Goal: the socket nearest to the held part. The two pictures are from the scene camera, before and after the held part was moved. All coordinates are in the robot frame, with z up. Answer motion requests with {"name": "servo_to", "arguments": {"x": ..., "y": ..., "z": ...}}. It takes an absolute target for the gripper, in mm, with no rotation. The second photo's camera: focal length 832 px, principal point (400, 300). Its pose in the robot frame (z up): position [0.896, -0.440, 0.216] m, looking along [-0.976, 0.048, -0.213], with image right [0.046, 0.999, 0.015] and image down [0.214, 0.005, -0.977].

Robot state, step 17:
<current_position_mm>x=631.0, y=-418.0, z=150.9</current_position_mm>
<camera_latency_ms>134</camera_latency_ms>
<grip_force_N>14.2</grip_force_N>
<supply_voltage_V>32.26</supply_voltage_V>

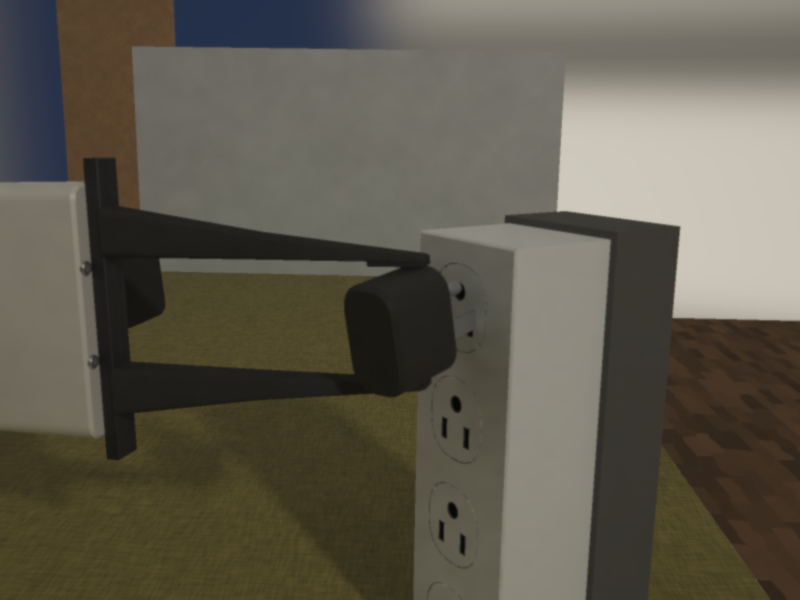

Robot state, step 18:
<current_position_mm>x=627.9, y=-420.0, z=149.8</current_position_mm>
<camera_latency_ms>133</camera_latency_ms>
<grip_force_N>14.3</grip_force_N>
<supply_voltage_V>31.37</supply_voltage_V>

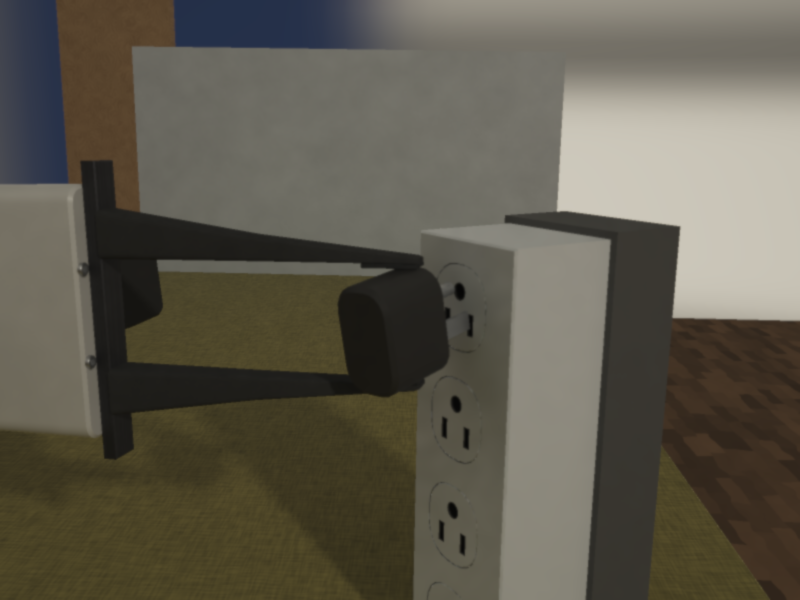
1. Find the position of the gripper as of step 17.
x=631.0, y=-418.0, z=150.9
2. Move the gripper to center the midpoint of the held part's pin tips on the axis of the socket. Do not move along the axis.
{"name": "servo_to", "arguments": {"x": 628.4, "y": -419.7, "z": 148.1}}
